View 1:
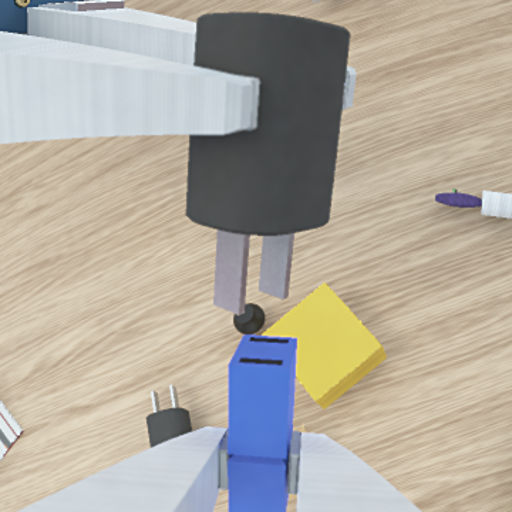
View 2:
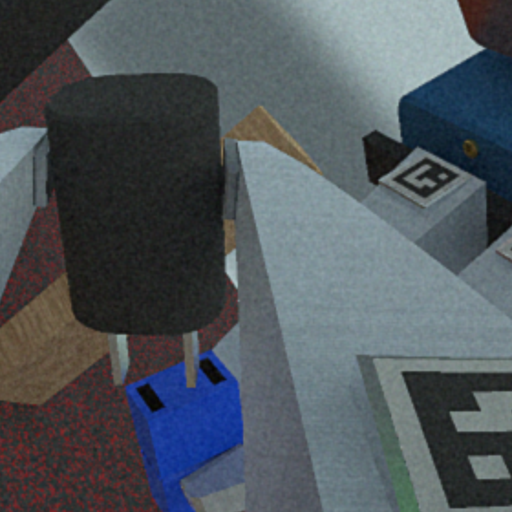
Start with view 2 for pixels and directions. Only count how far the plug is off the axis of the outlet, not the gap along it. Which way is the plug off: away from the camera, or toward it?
toward
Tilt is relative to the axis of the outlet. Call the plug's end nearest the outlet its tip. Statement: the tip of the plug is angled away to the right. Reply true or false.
false
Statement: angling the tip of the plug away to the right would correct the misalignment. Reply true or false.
true
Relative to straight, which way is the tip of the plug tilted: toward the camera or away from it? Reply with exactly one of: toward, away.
toward
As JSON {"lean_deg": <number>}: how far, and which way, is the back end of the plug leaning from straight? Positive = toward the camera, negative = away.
{"lean_deg": -5}
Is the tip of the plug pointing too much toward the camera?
Yes
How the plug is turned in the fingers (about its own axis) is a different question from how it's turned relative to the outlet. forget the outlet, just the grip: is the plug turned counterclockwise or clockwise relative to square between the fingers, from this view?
clockwise
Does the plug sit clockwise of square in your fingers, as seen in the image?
Yes
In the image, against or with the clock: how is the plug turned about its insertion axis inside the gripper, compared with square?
with the clock
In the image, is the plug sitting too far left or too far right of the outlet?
Left
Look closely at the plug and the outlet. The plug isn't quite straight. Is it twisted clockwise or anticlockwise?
clockwise
